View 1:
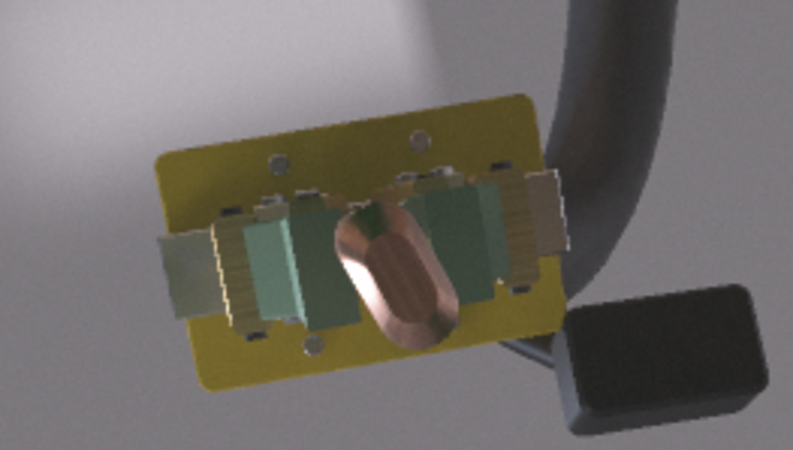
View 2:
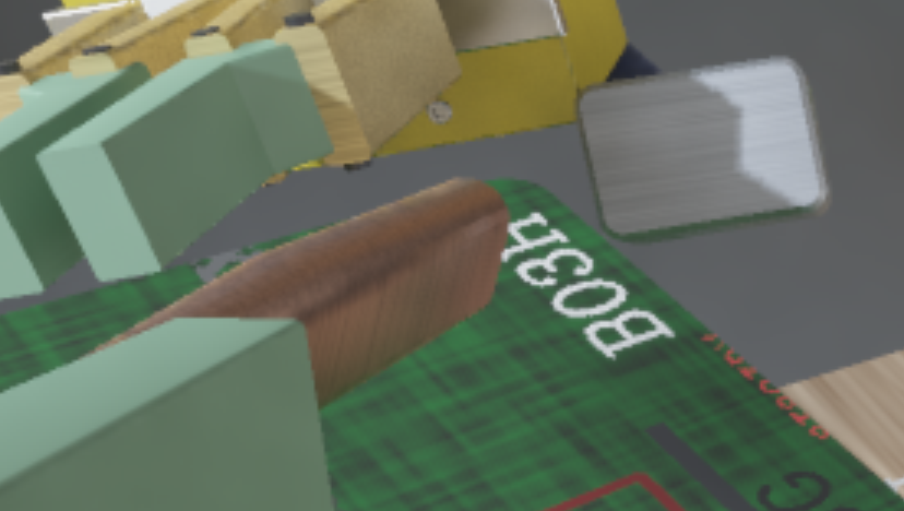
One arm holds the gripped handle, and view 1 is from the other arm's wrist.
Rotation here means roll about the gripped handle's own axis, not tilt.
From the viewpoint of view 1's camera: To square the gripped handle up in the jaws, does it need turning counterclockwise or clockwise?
Clockwise
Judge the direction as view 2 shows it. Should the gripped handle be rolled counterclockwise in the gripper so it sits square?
Yes
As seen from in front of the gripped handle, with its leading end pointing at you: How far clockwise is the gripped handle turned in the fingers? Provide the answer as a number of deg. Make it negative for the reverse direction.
-19.4
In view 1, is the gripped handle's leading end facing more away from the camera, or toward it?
Toward
